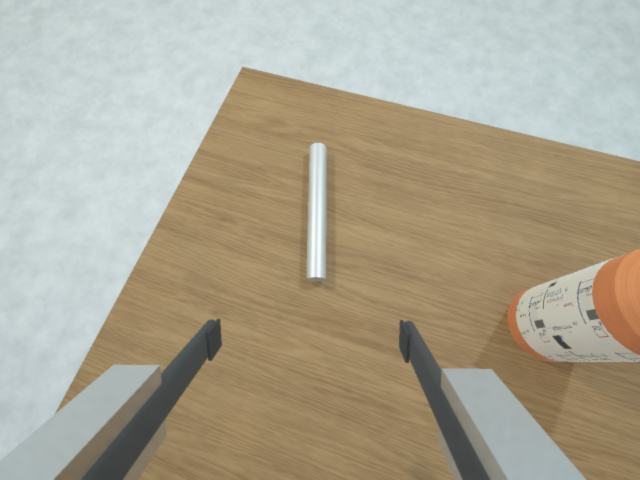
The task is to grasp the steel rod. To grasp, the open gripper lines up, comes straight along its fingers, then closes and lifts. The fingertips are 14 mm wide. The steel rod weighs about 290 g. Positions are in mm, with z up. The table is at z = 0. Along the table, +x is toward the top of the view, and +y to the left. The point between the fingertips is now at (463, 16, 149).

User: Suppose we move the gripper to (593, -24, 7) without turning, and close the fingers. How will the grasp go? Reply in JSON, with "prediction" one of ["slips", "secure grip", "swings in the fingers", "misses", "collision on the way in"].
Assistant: {"prediction": "collision on the way in"}

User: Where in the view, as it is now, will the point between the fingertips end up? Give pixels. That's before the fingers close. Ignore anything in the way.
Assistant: (359, 210)

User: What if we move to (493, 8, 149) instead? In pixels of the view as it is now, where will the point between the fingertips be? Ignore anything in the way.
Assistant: (327, 271)

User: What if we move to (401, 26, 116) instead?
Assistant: (291, 468)
